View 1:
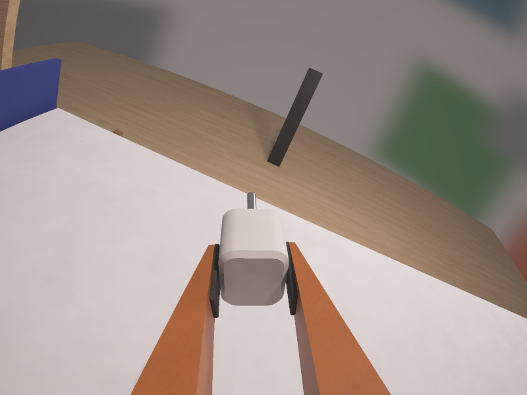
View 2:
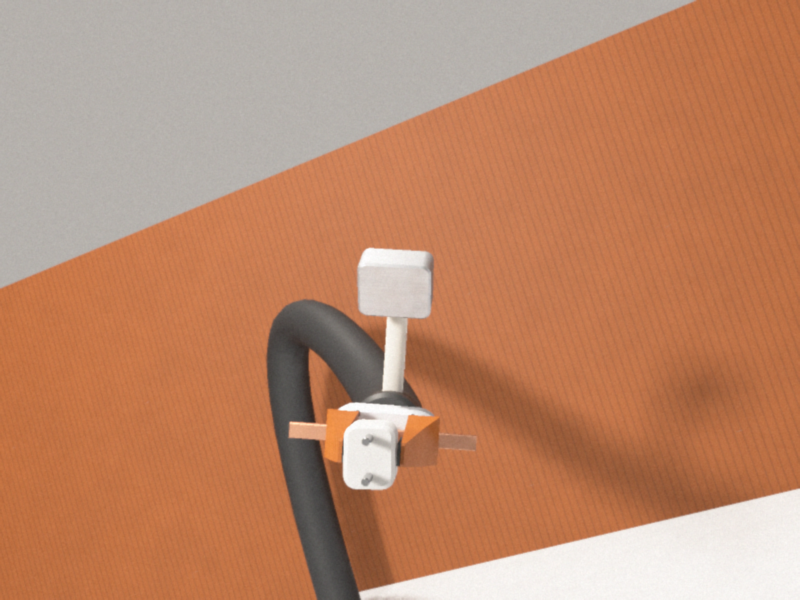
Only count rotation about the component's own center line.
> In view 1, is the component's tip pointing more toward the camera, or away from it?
away
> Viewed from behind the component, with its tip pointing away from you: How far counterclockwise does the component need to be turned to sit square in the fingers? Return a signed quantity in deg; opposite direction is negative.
3.2
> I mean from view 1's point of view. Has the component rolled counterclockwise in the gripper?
no
